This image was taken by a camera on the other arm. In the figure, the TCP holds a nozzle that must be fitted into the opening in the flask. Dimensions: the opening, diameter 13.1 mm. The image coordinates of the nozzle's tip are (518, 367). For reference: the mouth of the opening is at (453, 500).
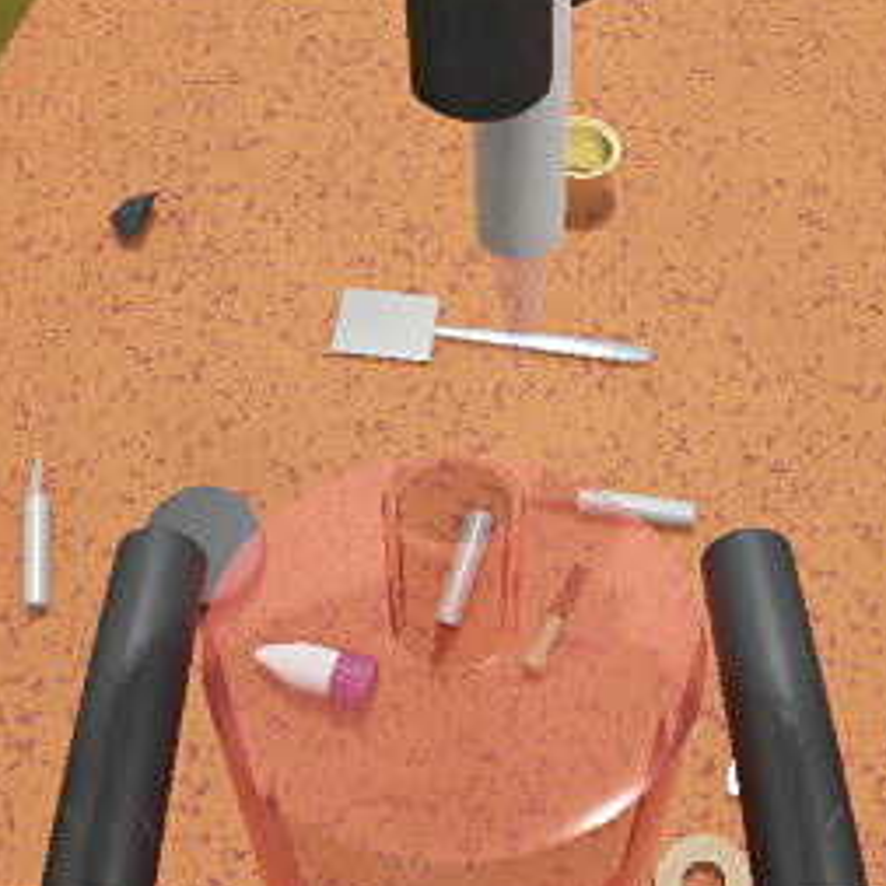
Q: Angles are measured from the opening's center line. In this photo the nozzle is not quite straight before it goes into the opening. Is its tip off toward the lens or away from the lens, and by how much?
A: Away from the lens, 4.8°
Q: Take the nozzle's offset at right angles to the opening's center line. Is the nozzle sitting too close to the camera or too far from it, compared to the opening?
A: Too far
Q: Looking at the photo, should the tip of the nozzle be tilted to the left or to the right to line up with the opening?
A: To the left.
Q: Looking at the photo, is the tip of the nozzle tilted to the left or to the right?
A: To the right.
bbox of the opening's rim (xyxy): [395, 460, 511, 544]
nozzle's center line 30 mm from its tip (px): (519, 162)
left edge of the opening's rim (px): (396, 499)
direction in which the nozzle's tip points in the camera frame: [0.03, 0.62, 0.78]
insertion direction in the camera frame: [0.00, 0.69, 0.73]
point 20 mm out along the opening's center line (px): (453, 364)
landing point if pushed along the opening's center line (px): (517, 399)
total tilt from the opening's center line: 5.0 degrees
